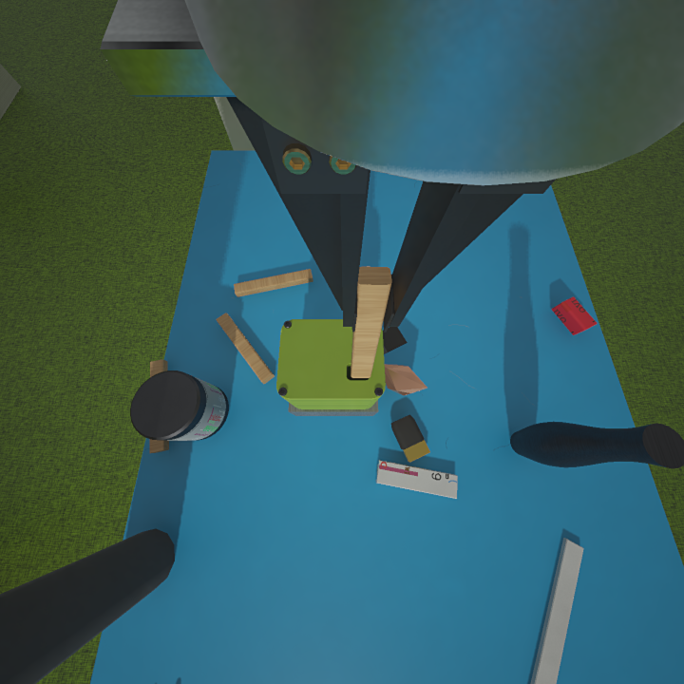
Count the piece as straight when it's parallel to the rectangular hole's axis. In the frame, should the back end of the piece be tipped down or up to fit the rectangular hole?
down
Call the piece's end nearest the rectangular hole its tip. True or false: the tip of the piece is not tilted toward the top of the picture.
True
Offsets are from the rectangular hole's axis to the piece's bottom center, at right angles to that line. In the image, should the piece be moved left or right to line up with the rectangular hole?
Left
